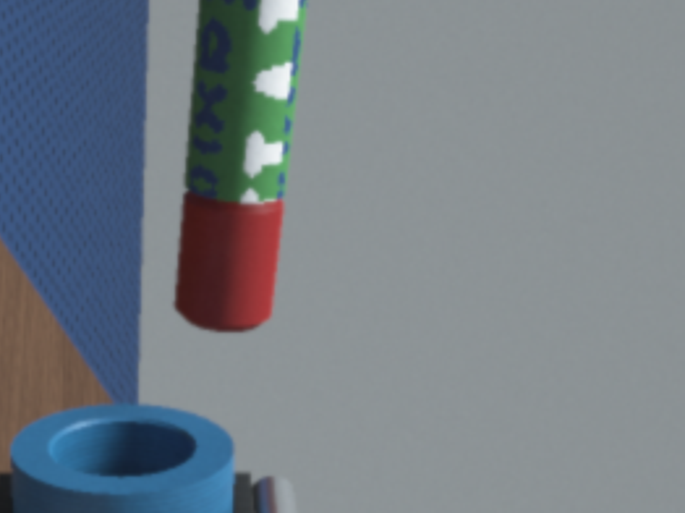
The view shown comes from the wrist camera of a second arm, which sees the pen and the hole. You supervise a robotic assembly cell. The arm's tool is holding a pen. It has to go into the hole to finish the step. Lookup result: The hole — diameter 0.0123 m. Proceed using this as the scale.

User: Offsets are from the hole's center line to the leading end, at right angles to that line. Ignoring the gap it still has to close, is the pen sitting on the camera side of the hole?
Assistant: No
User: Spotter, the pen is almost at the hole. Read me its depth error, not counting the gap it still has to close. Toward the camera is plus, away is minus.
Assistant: -12.2 mm
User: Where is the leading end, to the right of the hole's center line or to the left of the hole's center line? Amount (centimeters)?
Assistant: 0.89 cm right
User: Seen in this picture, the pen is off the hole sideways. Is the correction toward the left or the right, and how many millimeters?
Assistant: Toward the left, 8.9 mm
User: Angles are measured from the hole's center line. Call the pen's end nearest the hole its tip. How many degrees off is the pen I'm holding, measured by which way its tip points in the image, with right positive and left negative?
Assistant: -4°
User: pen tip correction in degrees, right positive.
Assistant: 4
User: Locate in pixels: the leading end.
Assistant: [221, 319]
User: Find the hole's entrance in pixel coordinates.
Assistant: [122, 445]
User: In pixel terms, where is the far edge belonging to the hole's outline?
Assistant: [125, 418]
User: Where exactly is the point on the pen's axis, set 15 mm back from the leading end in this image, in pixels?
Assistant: [237, 160]
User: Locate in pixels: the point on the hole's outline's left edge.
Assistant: [52, 444]
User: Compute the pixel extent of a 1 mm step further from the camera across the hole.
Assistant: 4.7
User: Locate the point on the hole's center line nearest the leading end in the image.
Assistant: [121, 363]
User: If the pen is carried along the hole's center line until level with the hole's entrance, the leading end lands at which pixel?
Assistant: [220, 394]
